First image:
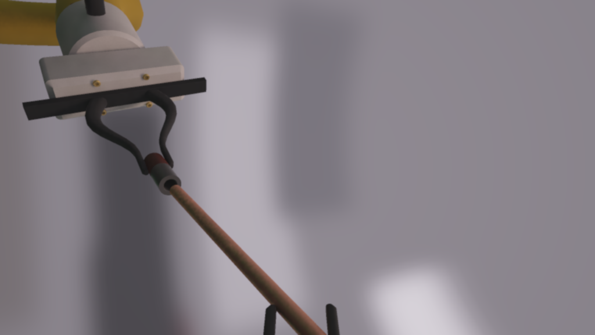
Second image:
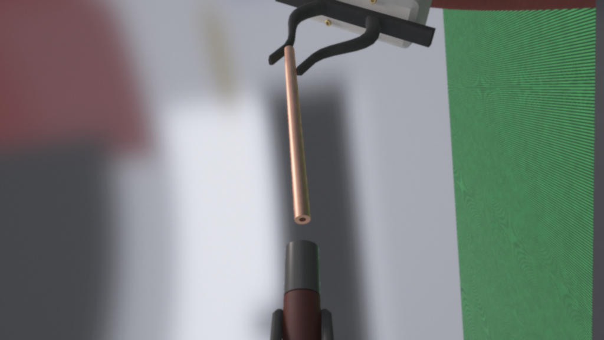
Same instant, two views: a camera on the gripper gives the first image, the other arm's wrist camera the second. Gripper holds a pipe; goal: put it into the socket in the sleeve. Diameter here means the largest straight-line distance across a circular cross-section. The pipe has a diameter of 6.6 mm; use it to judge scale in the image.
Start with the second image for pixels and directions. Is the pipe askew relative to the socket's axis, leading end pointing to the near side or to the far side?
Far side
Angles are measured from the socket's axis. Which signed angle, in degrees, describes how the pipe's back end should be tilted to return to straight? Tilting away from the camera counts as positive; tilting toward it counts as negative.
+2°
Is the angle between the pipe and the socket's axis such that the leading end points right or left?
Right
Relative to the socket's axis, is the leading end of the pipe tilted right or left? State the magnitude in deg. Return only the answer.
4 degrees right
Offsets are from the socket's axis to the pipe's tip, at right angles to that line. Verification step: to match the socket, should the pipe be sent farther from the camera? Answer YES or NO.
YES
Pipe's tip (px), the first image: [175, 190]
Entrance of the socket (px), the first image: [170, 185]
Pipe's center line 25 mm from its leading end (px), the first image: [193, 208]
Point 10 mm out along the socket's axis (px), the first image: [175, 192]
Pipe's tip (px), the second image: [302, 219]
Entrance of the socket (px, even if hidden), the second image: [302, 248]
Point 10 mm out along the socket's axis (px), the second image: [302, 227]
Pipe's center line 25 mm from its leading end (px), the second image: [298, 172]
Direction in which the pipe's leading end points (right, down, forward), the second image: [0.07, 0.75, -0.65]
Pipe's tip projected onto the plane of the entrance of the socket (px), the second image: [302, 245]
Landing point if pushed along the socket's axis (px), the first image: [169, 181]
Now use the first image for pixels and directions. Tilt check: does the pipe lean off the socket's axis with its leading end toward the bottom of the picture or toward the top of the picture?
Down
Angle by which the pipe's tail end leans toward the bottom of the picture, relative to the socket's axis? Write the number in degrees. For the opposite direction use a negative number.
-2
